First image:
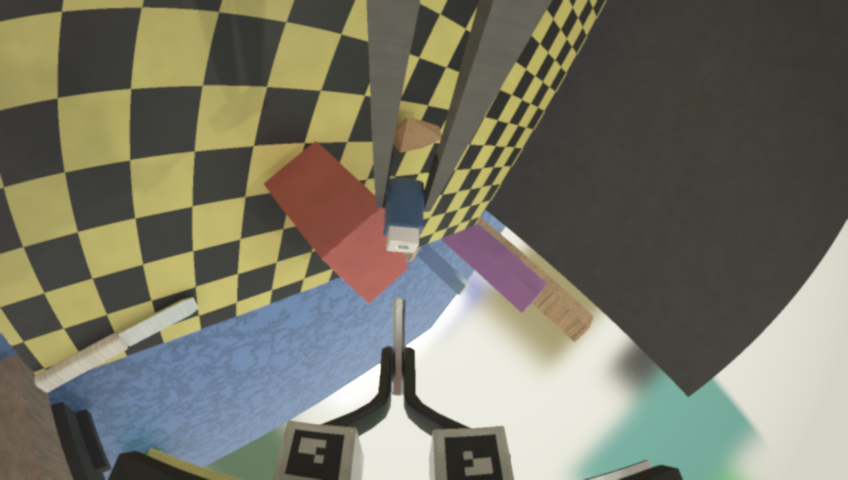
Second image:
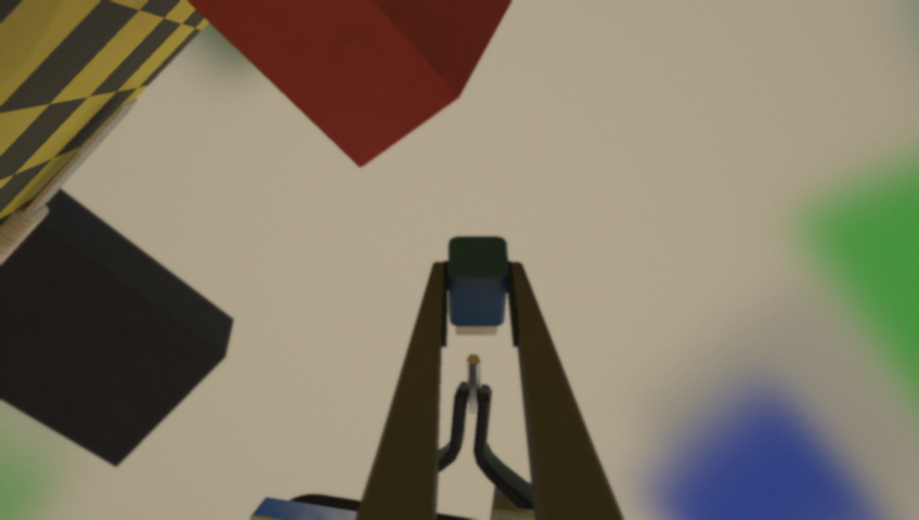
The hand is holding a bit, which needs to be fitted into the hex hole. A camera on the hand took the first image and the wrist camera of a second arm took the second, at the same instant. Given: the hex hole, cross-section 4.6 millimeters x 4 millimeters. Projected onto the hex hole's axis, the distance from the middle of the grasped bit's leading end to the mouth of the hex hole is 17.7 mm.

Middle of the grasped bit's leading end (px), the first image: (399, 299)
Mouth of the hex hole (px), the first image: (402, 247)
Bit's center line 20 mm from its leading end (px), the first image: (398, 361)
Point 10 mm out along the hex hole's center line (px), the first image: (401, 276)
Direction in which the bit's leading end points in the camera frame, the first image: [0.01, -0.94, 0.34]
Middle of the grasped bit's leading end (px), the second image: (473, 359)
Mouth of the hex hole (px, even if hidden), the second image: (475, 320)
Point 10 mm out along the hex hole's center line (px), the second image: (475, 343)
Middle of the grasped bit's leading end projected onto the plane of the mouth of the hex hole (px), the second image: (474, 319)
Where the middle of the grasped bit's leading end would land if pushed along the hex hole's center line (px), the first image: (401, 248)
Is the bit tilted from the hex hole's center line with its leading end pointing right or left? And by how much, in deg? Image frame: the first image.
1° left
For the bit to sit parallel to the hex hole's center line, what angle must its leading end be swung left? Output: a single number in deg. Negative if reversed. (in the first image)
-1
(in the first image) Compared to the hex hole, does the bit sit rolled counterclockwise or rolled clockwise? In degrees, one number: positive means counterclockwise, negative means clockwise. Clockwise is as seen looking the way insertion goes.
9
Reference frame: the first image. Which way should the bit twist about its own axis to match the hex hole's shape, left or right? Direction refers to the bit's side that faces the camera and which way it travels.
Right
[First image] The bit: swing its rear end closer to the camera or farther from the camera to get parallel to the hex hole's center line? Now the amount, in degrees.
3° closer
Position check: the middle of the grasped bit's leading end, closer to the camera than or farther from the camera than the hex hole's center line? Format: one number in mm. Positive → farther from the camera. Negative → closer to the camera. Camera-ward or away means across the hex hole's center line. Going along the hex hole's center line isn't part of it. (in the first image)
0.3
